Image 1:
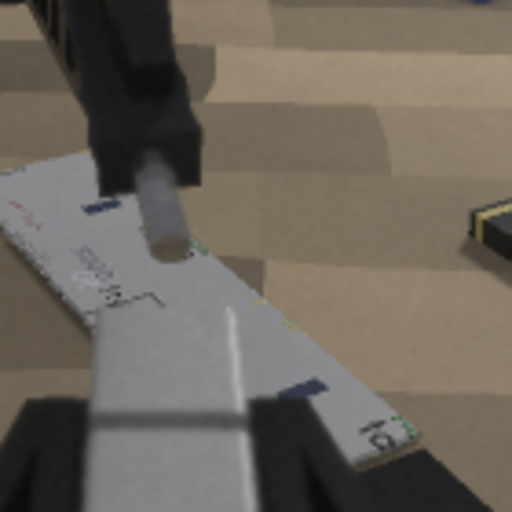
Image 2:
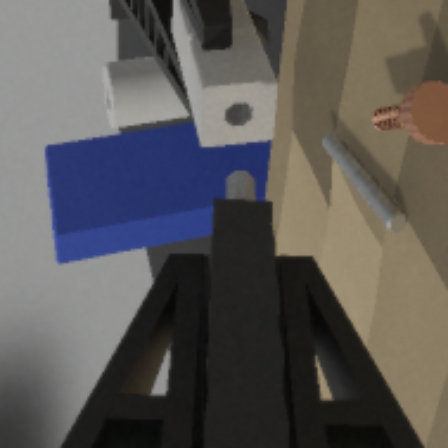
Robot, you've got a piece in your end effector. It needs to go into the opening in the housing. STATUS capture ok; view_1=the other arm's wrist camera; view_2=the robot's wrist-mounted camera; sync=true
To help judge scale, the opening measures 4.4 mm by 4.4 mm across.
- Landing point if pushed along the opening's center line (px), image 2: (221, 119)
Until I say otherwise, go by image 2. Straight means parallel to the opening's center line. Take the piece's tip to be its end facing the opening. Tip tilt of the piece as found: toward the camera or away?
As found, the tip is tilted 13° away from the camera.
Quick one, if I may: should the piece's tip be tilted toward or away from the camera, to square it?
Toward
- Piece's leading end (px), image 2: (240, 182)
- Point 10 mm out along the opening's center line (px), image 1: (163, 292)
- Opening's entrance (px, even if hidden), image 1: (165, 368)
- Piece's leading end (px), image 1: (171, 248)
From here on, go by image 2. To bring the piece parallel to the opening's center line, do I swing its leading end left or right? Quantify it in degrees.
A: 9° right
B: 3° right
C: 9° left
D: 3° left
C
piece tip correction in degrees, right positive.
-9
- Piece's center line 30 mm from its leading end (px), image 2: (242, 360)
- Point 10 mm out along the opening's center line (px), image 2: (254, 161)
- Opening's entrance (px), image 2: (238, 114)
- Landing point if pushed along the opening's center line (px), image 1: (174, 340)
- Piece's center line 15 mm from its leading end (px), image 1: (143, 137)
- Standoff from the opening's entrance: 12.8 mm
